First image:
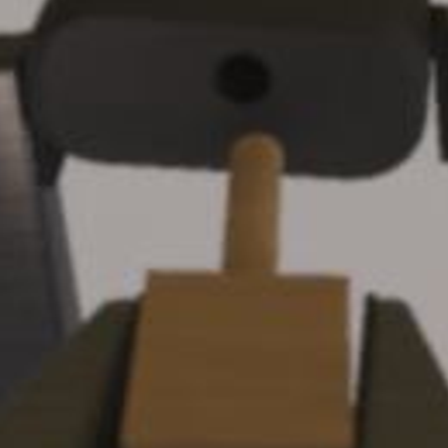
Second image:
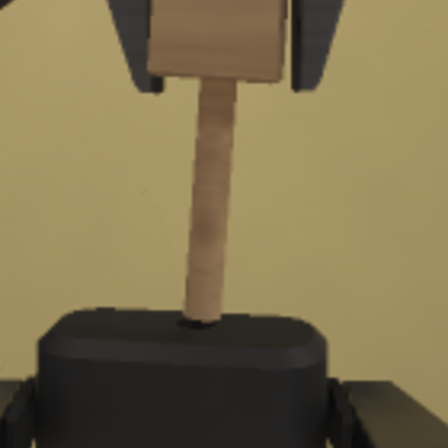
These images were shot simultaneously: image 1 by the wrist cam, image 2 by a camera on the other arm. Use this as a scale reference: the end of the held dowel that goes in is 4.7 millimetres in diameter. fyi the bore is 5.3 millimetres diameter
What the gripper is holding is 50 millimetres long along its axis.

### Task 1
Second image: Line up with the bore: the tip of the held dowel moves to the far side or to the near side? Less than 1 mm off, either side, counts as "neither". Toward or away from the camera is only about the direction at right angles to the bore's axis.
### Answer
Far side
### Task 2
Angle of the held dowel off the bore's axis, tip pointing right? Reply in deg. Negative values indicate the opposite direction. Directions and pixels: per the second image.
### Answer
-3
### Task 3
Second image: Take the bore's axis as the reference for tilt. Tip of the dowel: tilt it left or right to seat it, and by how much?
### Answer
Right by 3°
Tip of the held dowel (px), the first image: x=256, y=156
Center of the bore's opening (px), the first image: x=242, y=79
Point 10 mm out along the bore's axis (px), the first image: x=231, y=134
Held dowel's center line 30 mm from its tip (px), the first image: x=243, y=358
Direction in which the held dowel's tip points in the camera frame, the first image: [-0.08, -0.35, 0.93]
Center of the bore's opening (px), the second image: x=196, y=323
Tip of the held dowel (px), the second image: x=202, y=315
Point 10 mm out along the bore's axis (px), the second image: x=196, y=246
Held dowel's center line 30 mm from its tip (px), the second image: x=219, y=73
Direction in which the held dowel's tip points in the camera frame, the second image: [-0.07, 1.00, -0.01]
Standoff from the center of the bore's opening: 3 mm
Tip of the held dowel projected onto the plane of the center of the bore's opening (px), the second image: x=202, y=338
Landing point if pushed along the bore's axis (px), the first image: x=259, y=140
